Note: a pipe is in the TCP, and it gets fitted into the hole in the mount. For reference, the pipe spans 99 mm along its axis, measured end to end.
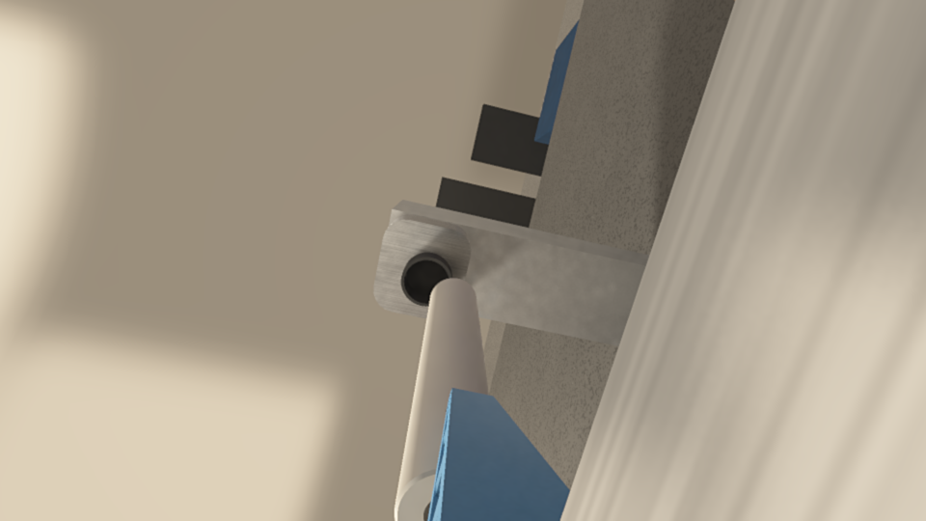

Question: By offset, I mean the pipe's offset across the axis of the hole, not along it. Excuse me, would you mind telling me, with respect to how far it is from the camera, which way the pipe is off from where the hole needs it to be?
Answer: Too far from the camera

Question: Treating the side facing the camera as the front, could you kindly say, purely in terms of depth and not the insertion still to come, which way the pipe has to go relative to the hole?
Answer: Toward the front

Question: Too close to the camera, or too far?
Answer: Too far.

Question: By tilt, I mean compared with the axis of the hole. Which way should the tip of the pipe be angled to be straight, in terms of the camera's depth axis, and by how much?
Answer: Away from the camera, 1.8°

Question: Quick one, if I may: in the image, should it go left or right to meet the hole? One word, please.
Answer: left

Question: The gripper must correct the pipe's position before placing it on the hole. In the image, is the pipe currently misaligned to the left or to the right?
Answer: To the right
